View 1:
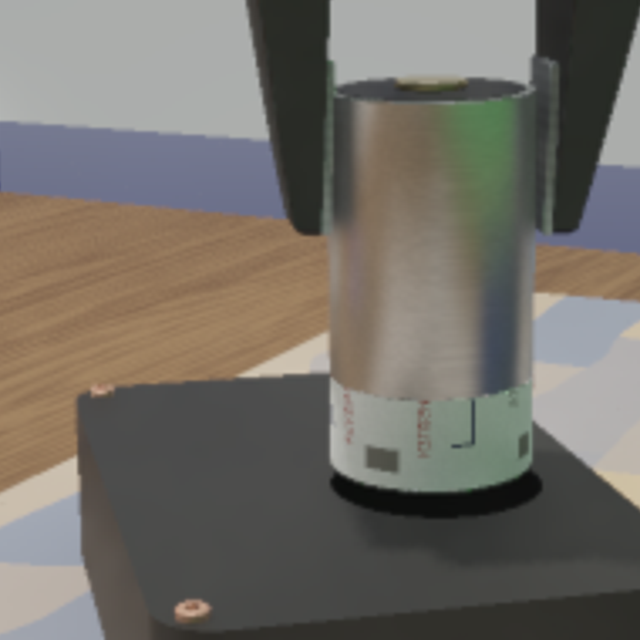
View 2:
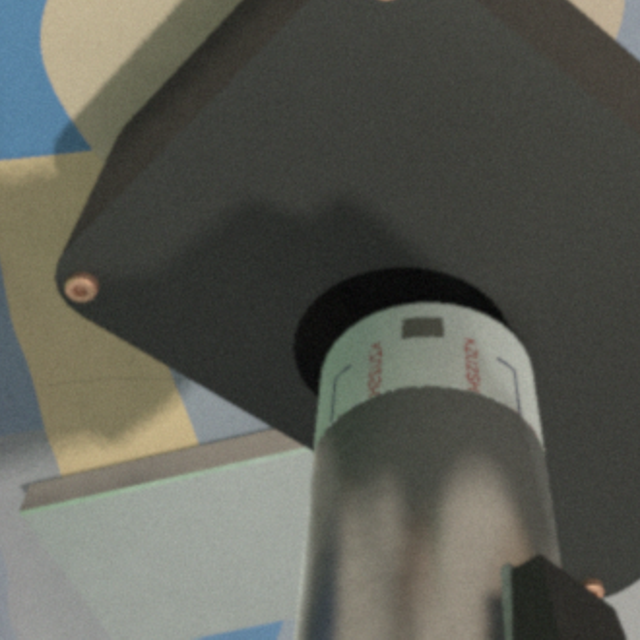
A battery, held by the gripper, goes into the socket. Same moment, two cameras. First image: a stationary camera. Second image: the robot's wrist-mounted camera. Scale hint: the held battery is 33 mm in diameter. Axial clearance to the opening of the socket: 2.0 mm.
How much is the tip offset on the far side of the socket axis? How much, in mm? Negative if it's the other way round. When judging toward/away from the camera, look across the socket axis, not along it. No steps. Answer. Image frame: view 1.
6

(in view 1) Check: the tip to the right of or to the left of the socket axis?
left

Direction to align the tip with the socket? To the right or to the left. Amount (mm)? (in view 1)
right, 1 mm

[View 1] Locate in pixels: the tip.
(431, 459)

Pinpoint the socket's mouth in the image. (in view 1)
(436, 482)

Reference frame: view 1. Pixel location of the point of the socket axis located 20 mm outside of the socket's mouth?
(437, 362)

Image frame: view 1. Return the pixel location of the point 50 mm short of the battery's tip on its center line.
(430, 157)

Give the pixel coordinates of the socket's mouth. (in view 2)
(402, 350)

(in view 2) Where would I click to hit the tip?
(427, 382)

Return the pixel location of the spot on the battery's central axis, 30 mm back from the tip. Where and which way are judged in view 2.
(431, 578)

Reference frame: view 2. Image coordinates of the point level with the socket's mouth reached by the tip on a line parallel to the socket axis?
(426, 371)

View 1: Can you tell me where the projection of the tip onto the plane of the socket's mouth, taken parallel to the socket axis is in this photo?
(430, 470)

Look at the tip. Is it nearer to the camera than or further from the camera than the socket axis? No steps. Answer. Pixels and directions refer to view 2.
further

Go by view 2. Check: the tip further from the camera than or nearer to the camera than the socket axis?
further
